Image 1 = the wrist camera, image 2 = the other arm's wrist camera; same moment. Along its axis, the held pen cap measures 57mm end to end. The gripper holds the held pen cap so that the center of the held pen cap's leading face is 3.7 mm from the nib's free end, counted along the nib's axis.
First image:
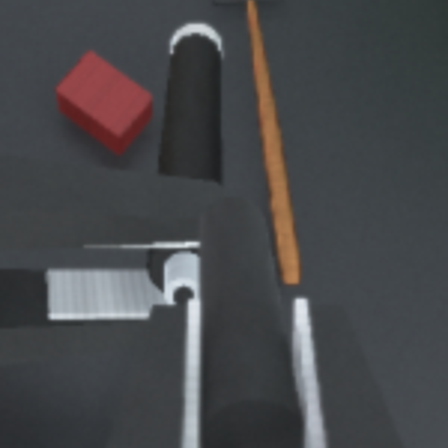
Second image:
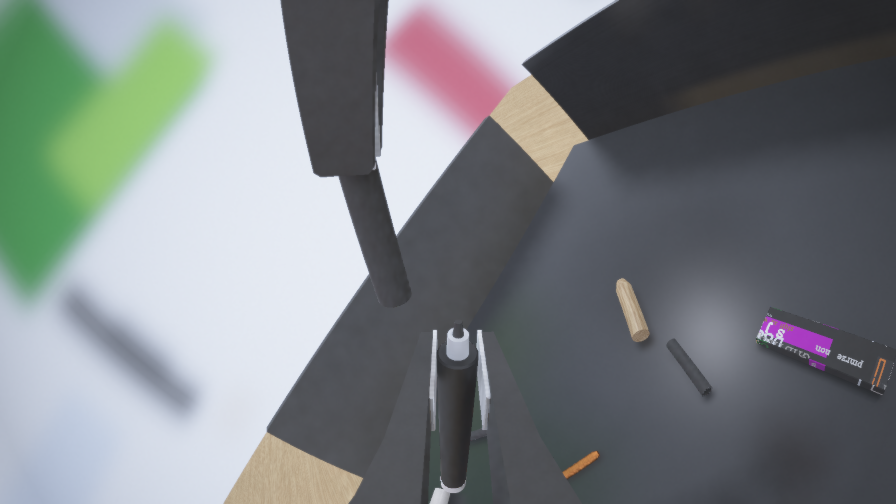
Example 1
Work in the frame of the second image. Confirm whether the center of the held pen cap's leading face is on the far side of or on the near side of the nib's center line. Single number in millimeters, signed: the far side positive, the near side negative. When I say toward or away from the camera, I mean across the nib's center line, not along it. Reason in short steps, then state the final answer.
The second image: leading end at (395, 297), nib at (458, 321)
The first image: leading end at (232, 228), nib at (182, 312)
Let g be the gap along the axis, d the offset away from the second image's camera, and s the offset to the right in the second image
s ≈ -17.4 mm
In the second image it looks 6.3 mm out along the axis: 0.74 g + 0.67 d + 0.08 s = 6.3
In the first image it looks 6.5 mm across the axis (right is positive): 1.0 d + 0.06 s = 6.5
Solving: g = 3.6 mm, d = 7.5 mm
Answer: 7.5
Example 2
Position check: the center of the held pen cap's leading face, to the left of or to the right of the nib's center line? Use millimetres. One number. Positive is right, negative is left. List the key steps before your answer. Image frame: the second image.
Leading end at (395, 297), nib at (458, 321)
Gap along the axis ≈ 3.7 mm
Pushed straight on, it lands at (396, 307)
Its miss has a component of 61.4 px left
Scale that way ≈ 3.54 px/mm
Offset = 61.4 / 3.54 = 17.3 mm
Answer: -17.3
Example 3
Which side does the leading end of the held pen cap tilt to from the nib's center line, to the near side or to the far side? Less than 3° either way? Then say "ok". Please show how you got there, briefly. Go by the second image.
Leading end at (395, 297)
30 mm back along its center line: (366, 200)
If it were straight, that would be at (386, 198)
The difference has a component of 1.0 px to the far side
At about 1.59 px/mm, that's 1.0 / 1.59 = 0.6 mm
Its tail end leans asin(0.6 / 30) = 1° that way, so its leading end points to the near side
Answer: ok
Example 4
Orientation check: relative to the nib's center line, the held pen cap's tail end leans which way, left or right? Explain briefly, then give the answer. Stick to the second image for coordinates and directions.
Leading end at (395, 297)
30 mm back along its center line: (366, 200)
If it were straight, that would be at (386, 198)
The difference has a component of 20.4 px left
At about 4.05 px/mm, that's 20.4 / 4.05 = 5.0 mm
Its tail end leans asin(5.0 / 30) = 10° that way, so its leading end points right
Answer: left
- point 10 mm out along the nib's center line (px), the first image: (180, 351)
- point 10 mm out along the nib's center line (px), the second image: (459, 293)
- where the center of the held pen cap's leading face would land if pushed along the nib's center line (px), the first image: (232, 215)
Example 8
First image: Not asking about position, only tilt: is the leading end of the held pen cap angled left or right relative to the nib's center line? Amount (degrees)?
left, 1°
